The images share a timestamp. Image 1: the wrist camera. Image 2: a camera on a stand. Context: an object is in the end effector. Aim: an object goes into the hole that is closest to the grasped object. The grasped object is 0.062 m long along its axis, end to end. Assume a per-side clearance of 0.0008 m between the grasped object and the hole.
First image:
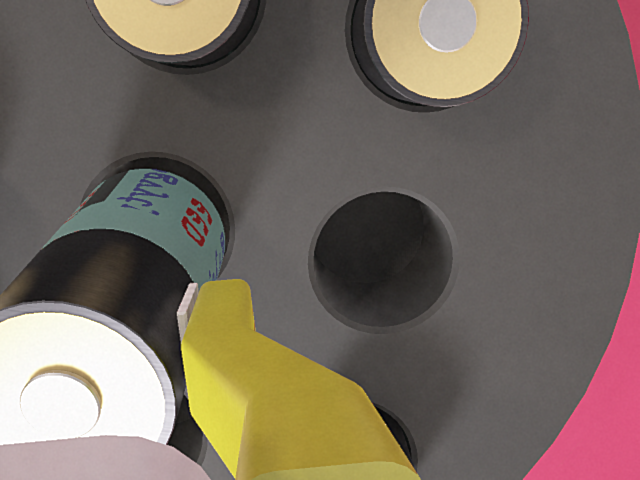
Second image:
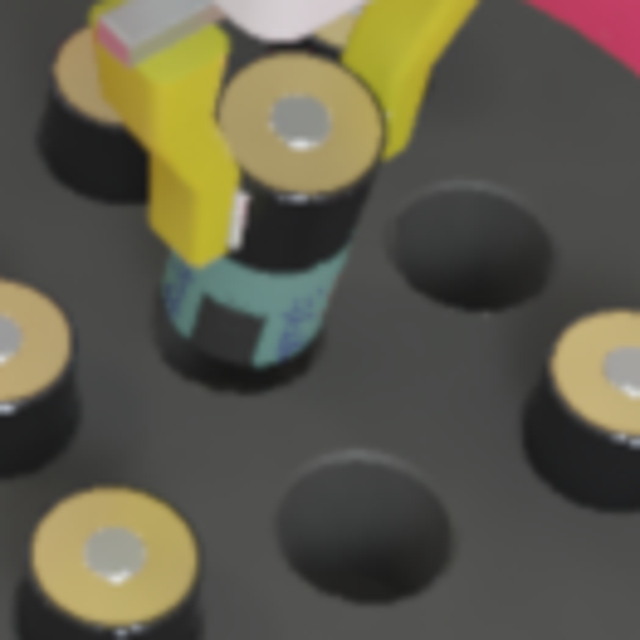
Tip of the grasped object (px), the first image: [152, 238]
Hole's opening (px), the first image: [156, 229]
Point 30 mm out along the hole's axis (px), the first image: [128, 262]
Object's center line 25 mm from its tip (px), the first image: [124, 289]
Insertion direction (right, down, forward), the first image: [-0.04, -0.23, 0.97]
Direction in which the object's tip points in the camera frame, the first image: [-0.01, -0.39, 0.92]
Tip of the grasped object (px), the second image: [244, 293]
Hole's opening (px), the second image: [237, 324]
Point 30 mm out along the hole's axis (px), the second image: [251, 226]
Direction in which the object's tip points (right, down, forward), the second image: [-0.08, 0.43, 0.90]
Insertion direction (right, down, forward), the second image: [-0.02, 0.58, 0.82]
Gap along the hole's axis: 9.2 mm
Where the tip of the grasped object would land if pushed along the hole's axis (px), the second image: [239, 322]
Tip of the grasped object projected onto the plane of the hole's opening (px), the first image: [159, 229]
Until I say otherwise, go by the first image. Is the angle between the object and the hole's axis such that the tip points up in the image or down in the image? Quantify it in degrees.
10 degrees up
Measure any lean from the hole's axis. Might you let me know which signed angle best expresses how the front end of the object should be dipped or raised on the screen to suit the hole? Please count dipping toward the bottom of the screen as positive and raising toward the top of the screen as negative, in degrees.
+10°
